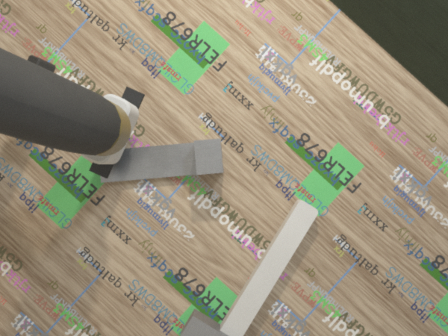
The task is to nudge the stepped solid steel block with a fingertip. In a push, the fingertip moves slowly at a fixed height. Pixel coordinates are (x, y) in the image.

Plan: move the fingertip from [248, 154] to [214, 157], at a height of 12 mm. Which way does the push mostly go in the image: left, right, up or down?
left

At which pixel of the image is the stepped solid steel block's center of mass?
[181, 159]

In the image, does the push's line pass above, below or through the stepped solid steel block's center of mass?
Through it

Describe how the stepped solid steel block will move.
It slides along with almost no turn.
